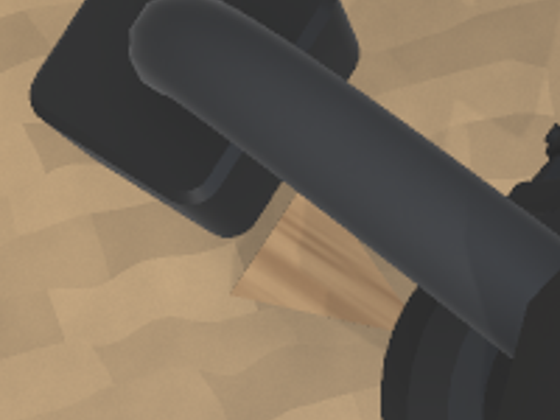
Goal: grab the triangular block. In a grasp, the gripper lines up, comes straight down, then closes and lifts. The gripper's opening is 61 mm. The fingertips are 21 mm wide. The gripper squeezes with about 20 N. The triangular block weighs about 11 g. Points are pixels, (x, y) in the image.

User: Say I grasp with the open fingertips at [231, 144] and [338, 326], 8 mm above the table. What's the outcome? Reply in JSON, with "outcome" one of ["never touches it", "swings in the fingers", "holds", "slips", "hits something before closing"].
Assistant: {"outcome": "hits something before closing"}
